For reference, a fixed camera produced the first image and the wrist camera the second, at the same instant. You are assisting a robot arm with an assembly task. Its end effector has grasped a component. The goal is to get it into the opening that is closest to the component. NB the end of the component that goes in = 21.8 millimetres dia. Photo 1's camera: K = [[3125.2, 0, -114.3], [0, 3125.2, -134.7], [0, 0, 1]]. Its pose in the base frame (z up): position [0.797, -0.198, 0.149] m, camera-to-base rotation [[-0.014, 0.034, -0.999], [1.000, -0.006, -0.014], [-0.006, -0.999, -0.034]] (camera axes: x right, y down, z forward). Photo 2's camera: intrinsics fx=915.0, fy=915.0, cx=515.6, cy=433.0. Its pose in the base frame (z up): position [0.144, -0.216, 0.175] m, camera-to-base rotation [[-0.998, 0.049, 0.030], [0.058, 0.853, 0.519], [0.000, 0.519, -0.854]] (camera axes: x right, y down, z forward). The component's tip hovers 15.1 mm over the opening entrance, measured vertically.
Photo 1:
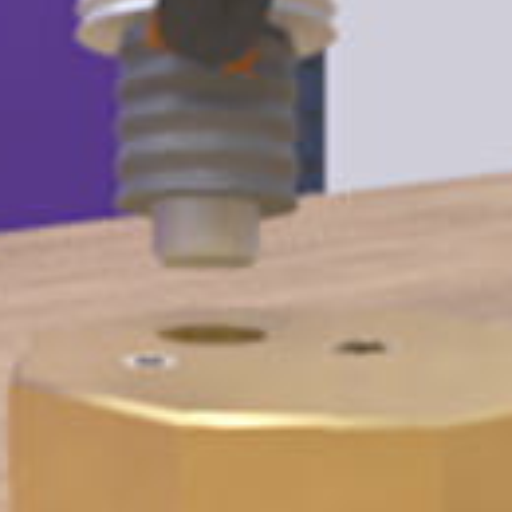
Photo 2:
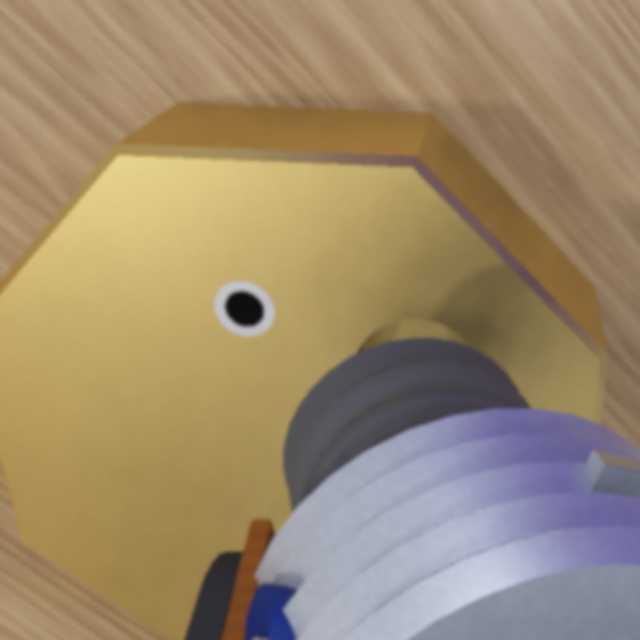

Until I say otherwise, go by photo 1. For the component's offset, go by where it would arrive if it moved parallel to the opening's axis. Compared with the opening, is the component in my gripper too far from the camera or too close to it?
It's too close to the camera.
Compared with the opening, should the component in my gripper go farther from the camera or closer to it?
It should go farther from the camera.
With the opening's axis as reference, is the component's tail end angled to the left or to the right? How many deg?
0°
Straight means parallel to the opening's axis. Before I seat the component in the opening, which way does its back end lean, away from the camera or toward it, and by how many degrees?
Away from the camera, by 19 degrees.
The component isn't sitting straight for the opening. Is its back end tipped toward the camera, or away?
Away
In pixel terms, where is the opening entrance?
(213, 334)
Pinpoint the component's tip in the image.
(206, 262)
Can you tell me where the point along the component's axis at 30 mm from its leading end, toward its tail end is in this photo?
(206, 116)
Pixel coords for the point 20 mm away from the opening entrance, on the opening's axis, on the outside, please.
(212, 236)
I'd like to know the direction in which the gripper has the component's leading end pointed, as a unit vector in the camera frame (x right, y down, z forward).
[-0.03, 0.96, -0.29]
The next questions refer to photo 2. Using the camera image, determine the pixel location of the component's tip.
(393, 414)
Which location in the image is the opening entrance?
(416, 377)
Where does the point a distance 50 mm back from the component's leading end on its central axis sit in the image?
(485, 621)
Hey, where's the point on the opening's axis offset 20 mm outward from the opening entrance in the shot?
(405, 437)
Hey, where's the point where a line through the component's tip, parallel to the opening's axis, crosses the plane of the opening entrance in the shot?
(403, 371)
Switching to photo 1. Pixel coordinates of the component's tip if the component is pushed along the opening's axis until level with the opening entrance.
(206, 336)
